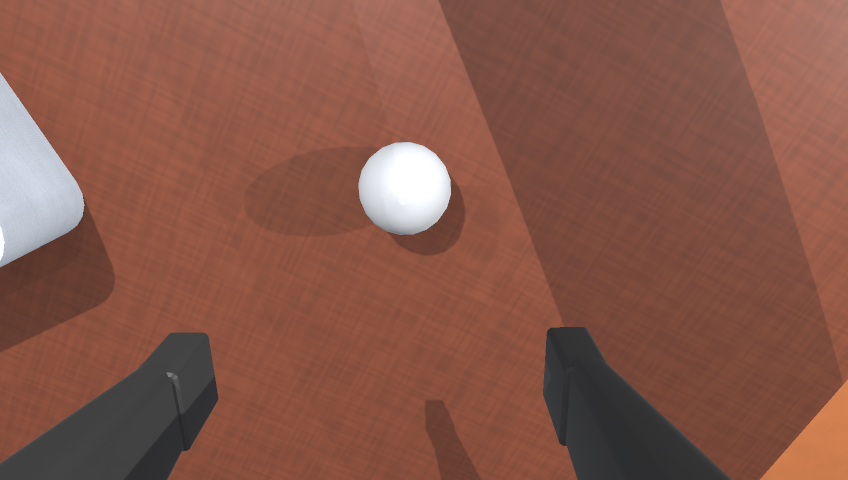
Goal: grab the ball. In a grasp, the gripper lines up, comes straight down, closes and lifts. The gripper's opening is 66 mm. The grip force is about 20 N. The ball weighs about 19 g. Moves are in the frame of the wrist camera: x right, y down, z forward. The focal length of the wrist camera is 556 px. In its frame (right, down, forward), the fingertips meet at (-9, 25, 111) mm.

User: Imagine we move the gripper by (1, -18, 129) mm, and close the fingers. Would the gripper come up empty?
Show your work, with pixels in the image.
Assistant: Open fingertips: (328, 256) and (481, 254)
Their height above the table: 28 mm
Way in: clear.
Between the pads: nothing. They close 3 mm to the side of it.
Answer: Yes.

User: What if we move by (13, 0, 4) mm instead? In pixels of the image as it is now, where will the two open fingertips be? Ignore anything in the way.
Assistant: (283, 362) and (600, 358)

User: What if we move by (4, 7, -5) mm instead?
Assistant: (228, 411) and (573, 406)

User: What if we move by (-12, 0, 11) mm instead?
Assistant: (176, 355) and (476, 351)
